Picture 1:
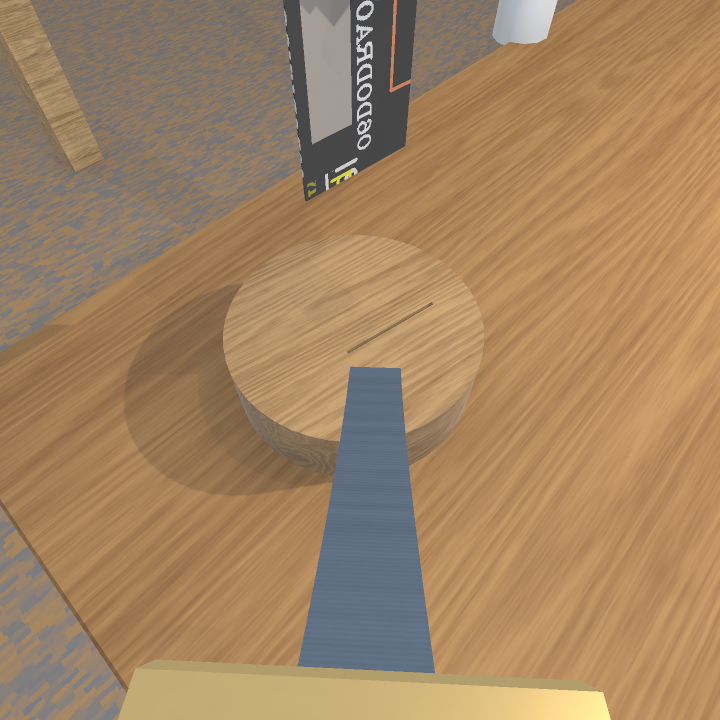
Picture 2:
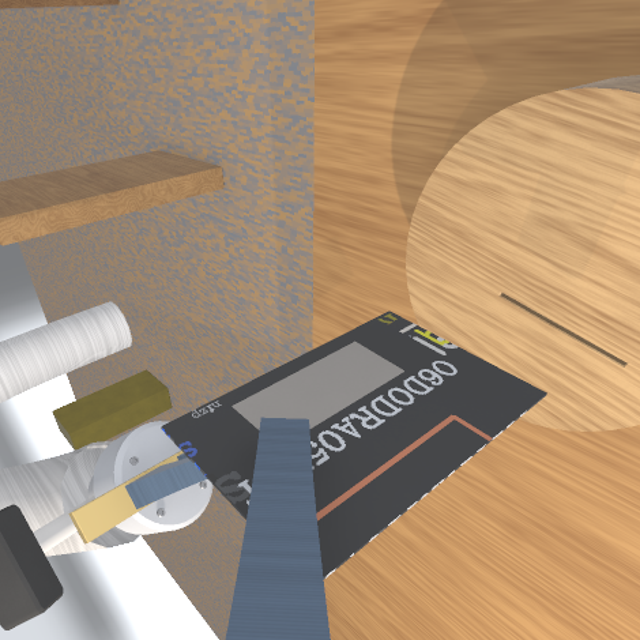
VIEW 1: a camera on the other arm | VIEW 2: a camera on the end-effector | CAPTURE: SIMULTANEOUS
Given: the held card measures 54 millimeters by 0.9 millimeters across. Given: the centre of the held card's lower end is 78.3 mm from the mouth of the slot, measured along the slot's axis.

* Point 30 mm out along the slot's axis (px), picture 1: [394, 286]
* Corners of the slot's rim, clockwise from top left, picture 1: [347, 350], [429, 302], [431, 304], [349, 352]
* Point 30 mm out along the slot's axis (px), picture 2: [519, 354]
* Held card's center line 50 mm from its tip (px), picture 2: [342, 422]
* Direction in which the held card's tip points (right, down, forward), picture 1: [0.00, 0.57, 0.82]
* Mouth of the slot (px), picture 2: [558, 327]
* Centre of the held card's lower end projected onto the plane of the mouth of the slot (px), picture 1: [358, 300]
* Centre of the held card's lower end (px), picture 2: [460, 348]
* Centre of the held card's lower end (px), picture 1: [357, 172]
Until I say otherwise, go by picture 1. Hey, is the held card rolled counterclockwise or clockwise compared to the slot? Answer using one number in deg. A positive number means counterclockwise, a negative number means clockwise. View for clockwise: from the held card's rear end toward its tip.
6.9
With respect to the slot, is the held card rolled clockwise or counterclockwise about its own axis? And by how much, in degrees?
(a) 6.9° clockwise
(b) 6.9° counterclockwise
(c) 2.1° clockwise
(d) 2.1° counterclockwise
b
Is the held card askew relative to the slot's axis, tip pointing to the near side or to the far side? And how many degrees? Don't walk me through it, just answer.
0.0°
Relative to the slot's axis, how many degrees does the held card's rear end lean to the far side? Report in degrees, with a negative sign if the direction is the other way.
0.0
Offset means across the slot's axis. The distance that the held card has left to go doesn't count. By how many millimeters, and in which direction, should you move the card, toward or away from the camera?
17 mm toward the camera
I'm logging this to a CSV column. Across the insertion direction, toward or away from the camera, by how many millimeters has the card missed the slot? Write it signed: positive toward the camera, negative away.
-17
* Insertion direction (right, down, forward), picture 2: [0.77, -0.42, 0.48]
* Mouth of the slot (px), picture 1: [391, 326]
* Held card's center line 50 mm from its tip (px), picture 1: [356, 37]
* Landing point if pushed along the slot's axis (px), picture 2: [582, 271]
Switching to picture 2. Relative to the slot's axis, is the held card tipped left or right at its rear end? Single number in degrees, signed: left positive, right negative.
0.0
